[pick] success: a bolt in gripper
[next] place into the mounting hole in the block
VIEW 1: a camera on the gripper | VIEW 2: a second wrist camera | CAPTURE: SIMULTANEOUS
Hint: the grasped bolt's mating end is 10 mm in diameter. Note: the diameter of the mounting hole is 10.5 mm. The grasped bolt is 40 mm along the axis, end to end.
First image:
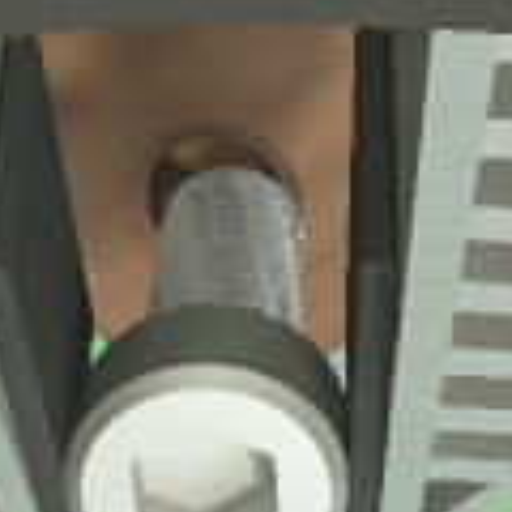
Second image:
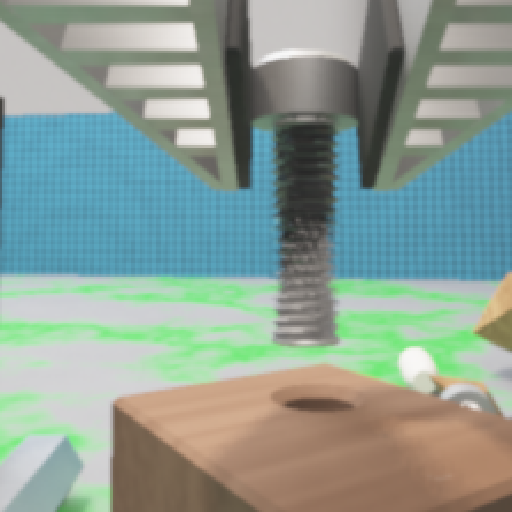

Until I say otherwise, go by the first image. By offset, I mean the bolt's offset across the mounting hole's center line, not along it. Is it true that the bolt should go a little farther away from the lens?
Yes

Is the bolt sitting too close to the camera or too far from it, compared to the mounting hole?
Too close

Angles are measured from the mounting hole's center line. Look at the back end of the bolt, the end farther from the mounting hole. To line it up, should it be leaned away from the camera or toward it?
Toward it

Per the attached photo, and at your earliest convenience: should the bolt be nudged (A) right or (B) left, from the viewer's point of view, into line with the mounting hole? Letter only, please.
B

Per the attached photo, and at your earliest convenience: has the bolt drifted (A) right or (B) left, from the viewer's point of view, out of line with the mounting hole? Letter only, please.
A
